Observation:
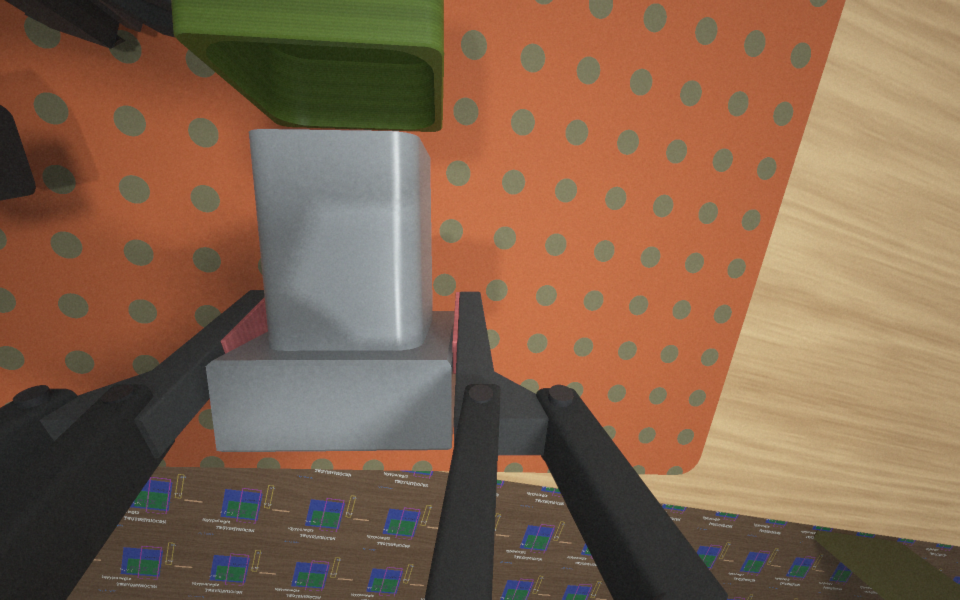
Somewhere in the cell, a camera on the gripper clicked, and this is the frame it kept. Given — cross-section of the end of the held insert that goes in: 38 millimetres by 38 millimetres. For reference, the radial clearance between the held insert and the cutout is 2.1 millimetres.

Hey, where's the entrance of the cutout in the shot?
(342, 96)

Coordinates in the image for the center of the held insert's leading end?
(352, 147)

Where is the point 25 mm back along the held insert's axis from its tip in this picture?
(357, 243)

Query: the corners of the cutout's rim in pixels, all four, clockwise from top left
(184, 38), (433, 52), (435, 130), (283, 124)

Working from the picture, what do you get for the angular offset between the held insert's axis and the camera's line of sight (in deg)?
79.9°

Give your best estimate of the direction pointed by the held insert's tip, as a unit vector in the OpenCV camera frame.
[0.01, -0.98, -0.19]

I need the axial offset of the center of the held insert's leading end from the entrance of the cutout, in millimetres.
8.2 mm

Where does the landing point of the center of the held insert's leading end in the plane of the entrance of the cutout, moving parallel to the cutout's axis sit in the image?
(351, 115)

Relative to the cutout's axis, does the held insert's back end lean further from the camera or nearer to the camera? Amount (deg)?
further, 5.1°

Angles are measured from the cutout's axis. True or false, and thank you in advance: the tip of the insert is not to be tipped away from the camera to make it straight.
False

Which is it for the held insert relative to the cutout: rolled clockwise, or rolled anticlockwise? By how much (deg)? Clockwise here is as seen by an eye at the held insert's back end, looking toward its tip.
anticlockwise, 4.2°

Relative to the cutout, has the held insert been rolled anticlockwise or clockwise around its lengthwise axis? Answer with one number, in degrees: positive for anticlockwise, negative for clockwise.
4.2

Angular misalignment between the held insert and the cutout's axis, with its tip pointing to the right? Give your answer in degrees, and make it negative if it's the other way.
-1.2

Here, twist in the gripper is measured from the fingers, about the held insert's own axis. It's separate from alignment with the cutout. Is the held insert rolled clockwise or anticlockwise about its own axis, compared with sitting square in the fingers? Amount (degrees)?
0.0°

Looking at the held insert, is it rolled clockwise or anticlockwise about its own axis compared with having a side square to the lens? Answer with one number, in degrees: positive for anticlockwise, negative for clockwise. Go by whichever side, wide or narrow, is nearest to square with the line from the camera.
15.6

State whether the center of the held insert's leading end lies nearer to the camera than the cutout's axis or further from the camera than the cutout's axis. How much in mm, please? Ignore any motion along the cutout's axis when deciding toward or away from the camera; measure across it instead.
further, 11.5 mm

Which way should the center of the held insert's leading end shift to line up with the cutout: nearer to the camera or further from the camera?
nearer

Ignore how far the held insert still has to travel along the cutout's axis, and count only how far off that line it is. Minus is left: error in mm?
2.1 mm
